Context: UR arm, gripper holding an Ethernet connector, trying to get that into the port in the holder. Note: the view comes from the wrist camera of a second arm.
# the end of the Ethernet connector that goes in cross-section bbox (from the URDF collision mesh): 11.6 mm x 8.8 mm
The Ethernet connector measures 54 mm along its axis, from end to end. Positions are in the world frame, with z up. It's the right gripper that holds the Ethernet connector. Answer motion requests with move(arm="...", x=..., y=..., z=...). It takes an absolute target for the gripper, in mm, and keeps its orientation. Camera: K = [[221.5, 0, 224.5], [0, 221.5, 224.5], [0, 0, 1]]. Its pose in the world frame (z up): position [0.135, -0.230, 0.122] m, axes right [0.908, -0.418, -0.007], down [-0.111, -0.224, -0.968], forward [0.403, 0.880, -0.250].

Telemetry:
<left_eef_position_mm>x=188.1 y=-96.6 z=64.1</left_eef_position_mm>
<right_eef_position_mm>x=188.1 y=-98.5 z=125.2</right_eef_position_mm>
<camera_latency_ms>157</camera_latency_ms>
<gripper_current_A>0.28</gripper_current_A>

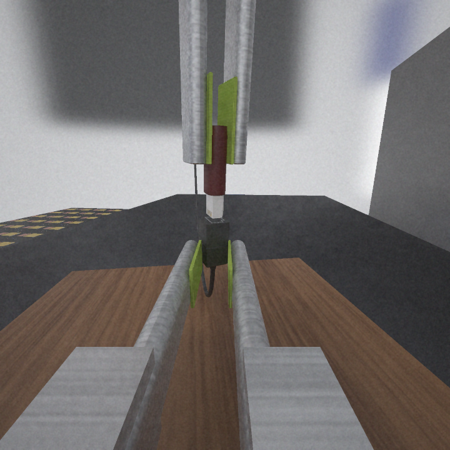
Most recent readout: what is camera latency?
157 ms
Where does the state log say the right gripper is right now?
x=188.1 y=-98.5 z=125.2
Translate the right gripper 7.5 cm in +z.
move(arm="right", x=188.1, y=-98.5, z=200.2)
